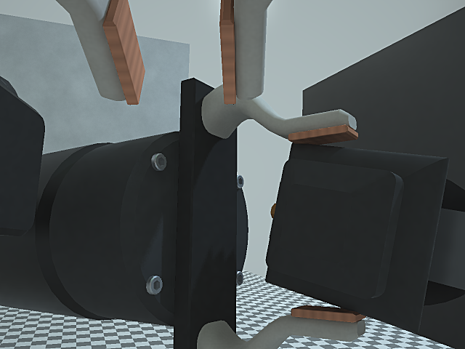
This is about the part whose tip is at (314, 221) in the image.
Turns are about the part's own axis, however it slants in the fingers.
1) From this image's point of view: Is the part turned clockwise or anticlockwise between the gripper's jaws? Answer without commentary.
Clockwise
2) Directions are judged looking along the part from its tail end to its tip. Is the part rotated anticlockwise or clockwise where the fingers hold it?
Anticlockwise
